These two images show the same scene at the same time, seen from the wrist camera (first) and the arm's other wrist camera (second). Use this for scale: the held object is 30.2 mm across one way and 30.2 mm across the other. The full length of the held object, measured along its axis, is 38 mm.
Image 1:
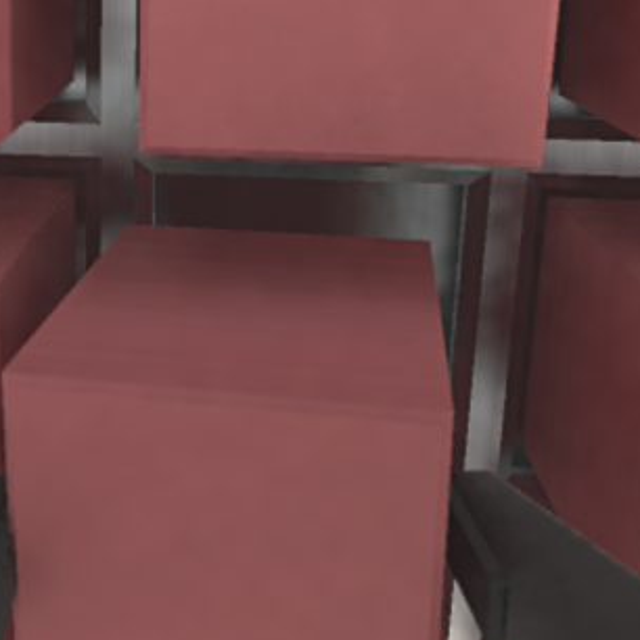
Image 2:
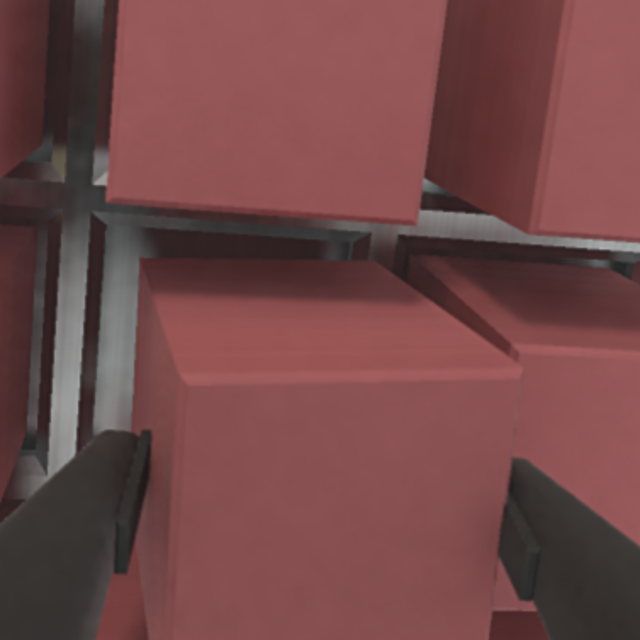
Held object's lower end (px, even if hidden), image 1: (272, 368)
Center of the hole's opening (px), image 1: (301, 330)
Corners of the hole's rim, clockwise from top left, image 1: (152, 176), (471, 188), (445, 477), (147, 458)
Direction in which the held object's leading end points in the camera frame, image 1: [0.22, -0.23, 0.95]
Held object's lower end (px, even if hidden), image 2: (251, 371)
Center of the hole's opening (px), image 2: (221, 355)
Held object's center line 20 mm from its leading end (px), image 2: (291, 444)
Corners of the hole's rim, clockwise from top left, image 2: (105, 227), (355, 245), (328, 474), (89, 464)
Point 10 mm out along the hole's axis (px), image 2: (225, 385)
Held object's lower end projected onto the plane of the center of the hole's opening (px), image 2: (245, 349)
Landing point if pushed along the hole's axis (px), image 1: (271, 338)
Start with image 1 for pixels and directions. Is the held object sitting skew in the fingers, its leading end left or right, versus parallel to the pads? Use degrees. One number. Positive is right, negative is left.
12
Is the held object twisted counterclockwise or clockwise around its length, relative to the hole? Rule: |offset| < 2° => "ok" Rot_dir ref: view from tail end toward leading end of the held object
ok
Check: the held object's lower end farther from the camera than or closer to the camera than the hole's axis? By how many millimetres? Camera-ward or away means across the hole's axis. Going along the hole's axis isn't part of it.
0.8 mm farther
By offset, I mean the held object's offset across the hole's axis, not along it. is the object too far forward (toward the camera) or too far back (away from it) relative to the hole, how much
too far back, 0.8 mm
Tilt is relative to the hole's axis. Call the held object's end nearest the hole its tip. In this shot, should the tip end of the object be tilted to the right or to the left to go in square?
It should be tilted to the left.
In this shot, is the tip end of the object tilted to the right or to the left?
It's tilted to the right.
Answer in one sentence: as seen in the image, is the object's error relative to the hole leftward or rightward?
Its error is leftward.
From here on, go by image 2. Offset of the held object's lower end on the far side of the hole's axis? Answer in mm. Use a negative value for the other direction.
-0.2
